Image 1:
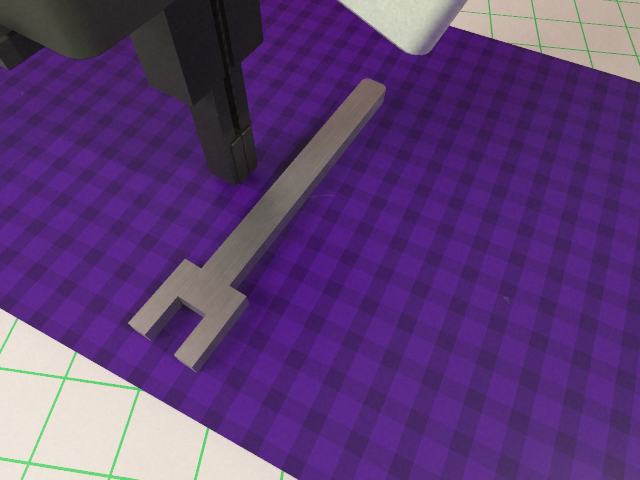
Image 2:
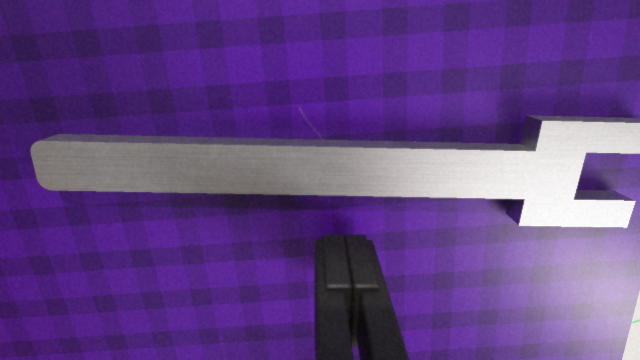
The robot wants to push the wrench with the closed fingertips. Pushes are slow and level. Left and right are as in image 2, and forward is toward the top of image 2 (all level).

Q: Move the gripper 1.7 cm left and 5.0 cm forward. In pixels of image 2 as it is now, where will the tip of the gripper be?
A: (279, 90)

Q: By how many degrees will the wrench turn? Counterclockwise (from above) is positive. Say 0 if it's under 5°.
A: -23

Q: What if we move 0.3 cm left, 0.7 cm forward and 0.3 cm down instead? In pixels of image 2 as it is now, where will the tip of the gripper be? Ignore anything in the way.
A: (332, 233)

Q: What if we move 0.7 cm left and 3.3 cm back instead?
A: (319, 348)
